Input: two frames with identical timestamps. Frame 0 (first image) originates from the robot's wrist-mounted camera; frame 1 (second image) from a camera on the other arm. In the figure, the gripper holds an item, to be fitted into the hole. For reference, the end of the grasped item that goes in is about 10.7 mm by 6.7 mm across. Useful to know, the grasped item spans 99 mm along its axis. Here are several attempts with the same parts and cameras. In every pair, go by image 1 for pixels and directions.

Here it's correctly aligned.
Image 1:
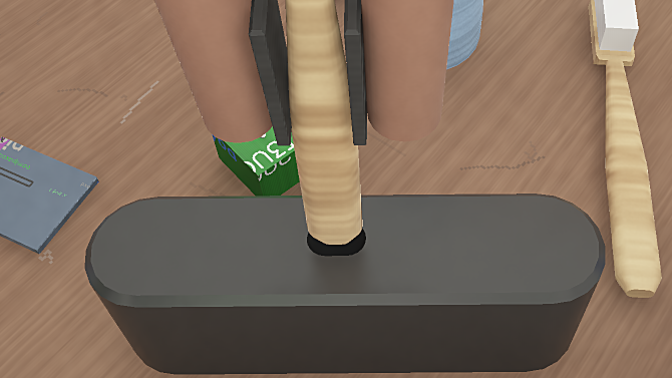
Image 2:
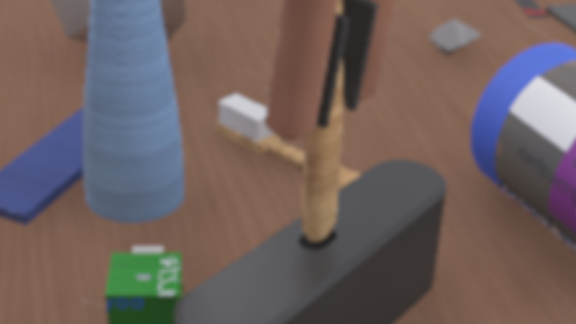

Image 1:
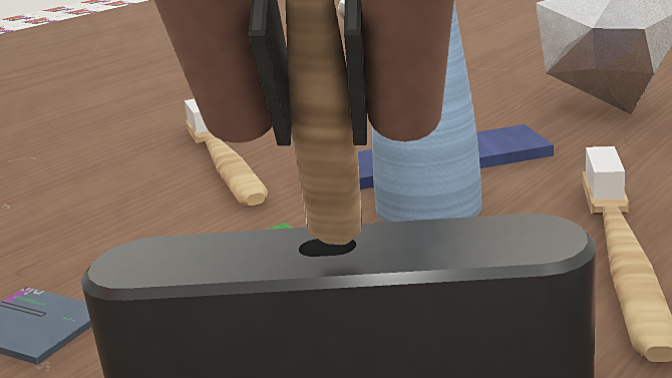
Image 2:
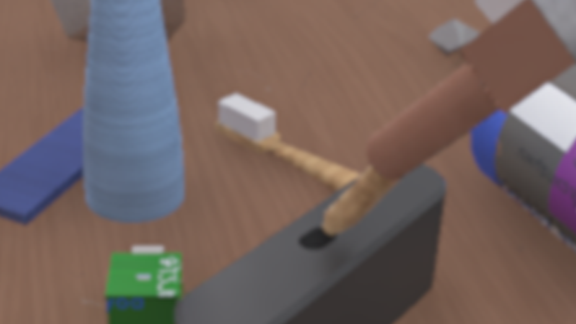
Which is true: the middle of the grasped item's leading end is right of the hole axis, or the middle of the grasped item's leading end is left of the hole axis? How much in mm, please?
Right, 1.9 mm
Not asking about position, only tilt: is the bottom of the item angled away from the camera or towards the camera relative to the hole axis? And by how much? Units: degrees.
Away, 33°
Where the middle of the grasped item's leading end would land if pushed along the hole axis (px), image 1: [337, 252]

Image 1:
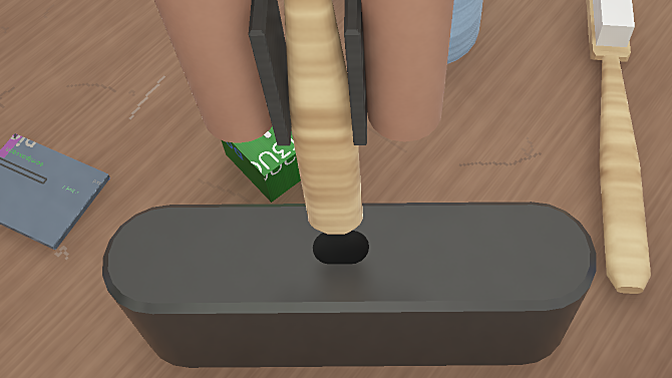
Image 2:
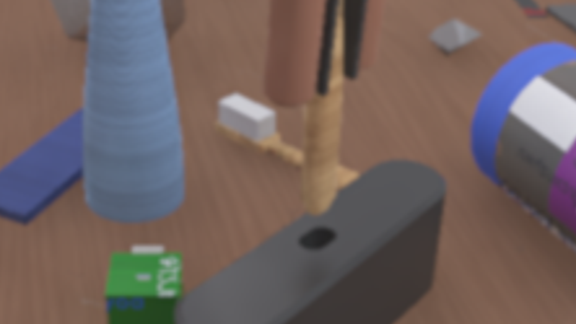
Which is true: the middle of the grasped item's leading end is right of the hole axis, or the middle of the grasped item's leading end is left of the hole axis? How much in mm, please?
Left, 0.3 mm
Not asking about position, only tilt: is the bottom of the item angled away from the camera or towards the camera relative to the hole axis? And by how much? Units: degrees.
0°
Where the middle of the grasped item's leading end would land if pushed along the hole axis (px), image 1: [339, 245]

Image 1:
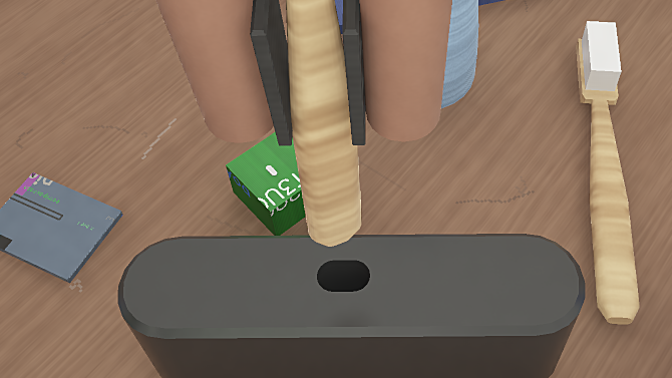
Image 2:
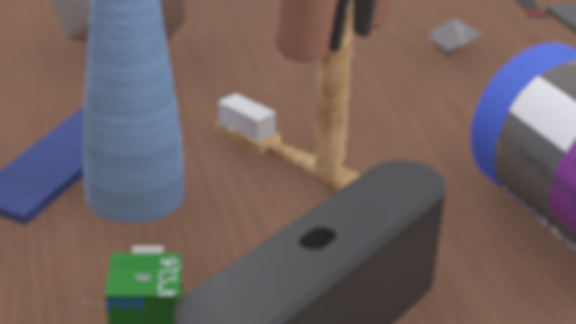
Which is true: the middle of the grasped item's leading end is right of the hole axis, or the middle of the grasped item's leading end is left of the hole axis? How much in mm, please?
Left, 0.6 mm
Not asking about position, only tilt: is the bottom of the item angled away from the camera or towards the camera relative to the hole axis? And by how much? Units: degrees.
0°
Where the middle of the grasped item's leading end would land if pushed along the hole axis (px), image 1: [341, 285]

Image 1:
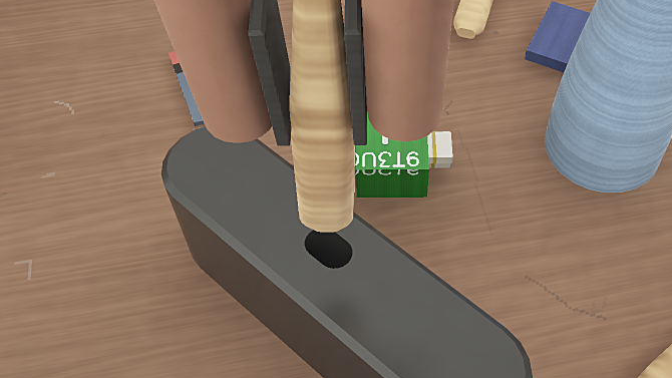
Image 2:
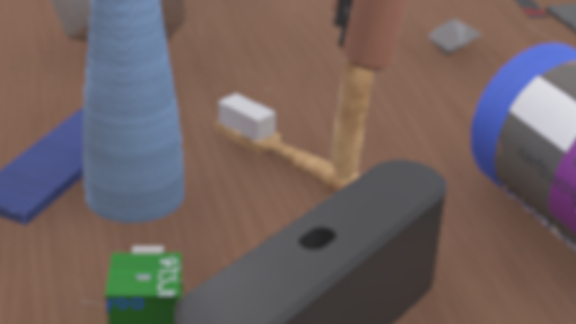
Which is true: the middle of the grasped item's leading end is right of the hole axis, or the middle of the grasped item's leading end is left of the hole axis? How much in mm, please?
Right, 0.2 mm
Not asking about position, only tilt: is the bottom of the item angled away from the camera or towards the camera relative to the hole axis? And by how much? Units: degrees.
Away, 5°
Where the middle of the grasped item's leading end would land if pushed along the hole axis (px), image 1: [332, 269]

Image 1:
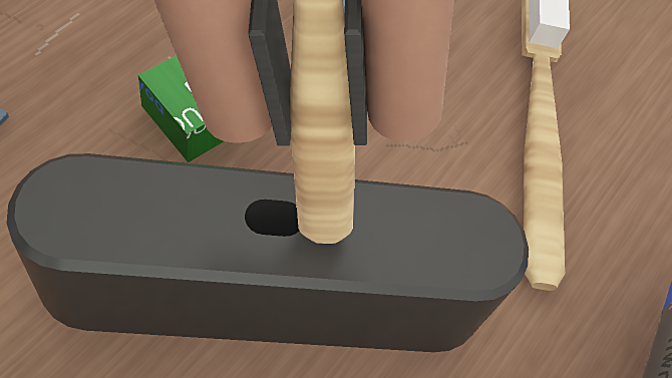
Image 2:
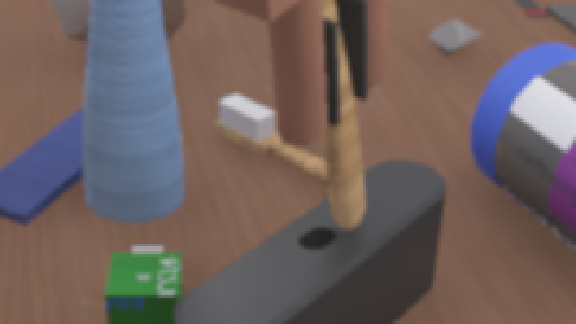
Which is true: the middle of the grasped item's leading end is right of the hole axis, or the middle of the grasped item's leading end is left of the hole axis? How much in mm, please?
Right, 10.6 mm
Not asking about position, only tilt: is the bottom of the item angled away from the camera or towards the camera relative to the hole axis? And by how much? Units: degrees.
Towards, 4°
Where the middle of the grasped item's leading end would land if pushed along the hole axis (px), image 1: [325, 236]
